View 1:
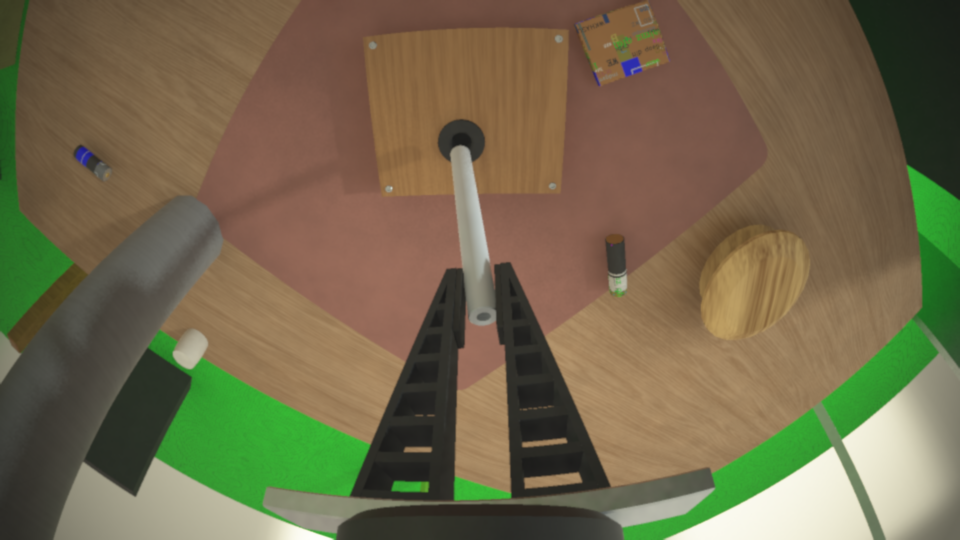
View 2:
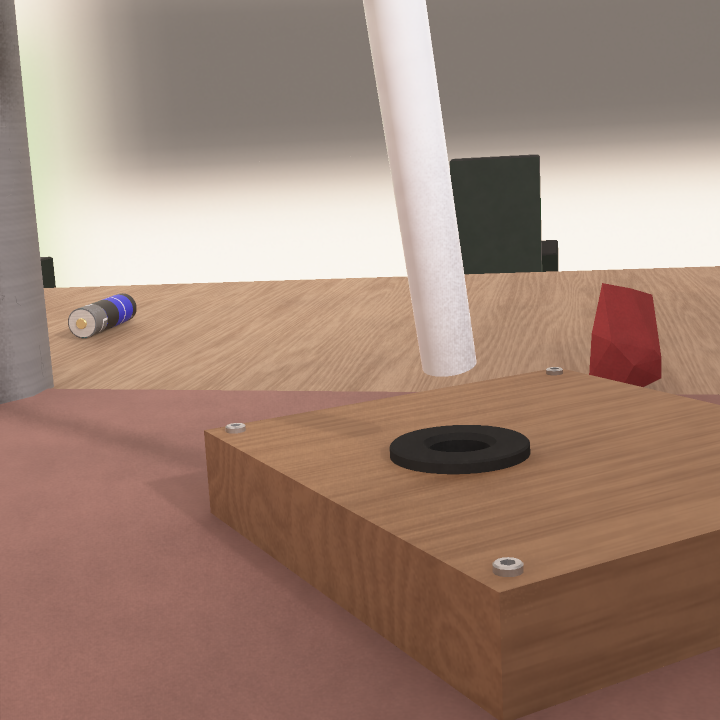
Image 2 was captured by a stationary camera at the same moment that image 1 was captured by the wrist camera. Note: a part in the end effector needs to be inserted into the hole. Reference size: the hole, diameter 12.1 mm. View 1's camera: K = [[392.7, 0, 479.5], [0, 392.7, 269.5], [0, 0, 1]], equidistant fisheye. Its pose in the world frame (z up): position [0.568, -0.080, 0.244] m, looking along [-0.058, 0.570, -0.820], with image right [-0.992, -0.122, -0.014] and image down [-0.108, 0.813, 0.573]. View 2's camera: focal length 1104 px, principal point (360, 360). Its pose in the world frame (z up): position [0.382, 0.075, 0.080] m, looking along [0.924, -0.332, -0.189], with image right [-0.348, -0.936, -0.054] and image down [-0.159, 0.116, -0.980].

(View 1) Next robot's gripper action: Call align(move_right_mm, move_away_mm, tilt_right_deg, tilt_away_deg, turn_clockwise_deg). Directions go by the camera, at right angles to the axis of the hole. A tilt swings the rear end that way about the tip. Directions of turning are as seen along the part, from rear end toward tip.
align(-0.7, -1.7, -9, -10, 0)

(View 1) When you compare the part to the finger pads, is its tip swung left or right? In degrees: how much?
Left, 5 degrees
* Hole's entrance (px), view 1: (461, 142)
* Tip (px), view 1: (460, 154)
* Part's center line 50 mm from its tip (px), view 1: (468, 208)
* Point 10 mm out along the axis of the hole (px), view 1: (460, 147)
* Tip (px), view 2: (449, 365)
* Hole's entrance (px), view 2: (459, 441)
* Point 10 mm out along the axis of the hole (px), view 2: (457, 392)
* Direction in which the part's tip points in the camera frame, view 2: [0.17, 0.91, 0.38]
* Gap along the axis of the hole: 15.8 mm
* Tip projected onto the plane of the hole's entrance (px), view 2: (452, 443)
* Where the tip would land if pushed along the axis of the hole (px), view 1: (461, 145)

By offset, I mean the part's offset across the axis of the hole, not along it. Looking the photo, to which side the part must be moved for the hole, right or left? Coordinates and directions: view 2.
Right

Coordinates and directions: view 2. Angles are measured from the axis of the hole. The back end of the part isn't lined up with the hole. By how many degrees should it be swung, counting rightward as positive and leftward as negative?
+6°

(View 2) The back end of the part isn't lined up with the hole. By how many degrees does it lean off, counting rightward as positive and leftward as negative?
-6°
